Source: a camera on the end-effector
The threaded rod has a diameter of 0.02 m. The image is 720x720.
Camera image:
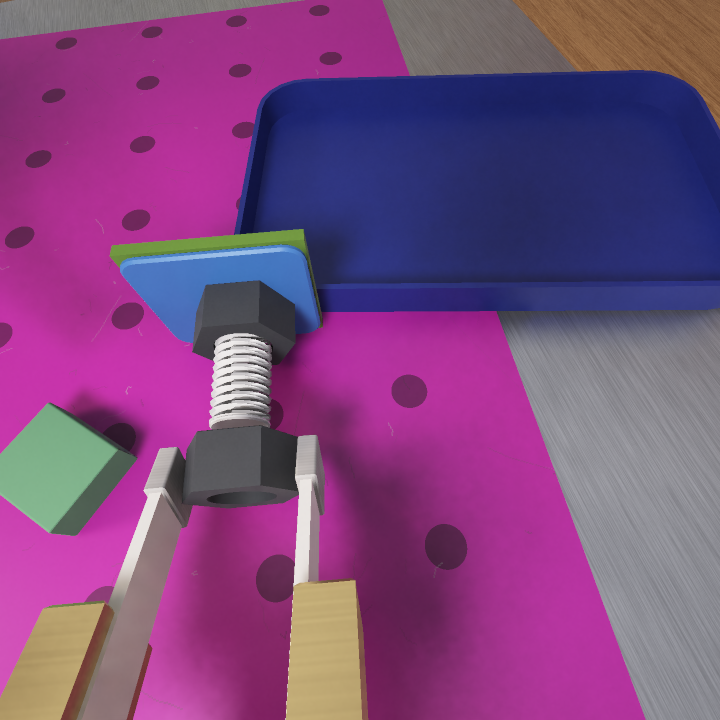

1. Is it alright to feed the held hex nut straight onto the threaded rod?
No. Move the held hex nut 1.5 mm left and 1.2 mm away from the camera. Then push it straight on.
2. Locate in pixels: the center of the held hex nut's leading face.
(244, 443)
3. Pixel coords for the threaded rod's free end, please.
(240, 427)
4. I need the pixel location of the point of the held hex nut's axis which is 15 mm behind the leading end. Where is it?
(242, 491)
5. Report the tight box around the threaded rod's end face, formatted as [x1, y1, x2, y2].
[211, 418, 268, 435]
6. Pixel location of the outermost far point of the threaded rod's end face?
(240, 435)
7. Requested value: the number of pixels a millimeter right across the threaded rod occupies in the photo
3.2
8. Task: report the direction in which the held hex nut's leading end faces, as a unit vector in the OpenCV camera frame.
[-0.09, -0.89, 0.45]
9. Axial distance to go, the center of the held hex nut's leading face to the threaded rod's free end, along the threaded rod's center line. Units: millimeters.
5.5 mm
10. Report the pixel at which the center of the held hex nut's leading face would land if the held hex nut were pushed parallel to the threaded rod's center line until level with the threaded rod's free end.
(245, 426)
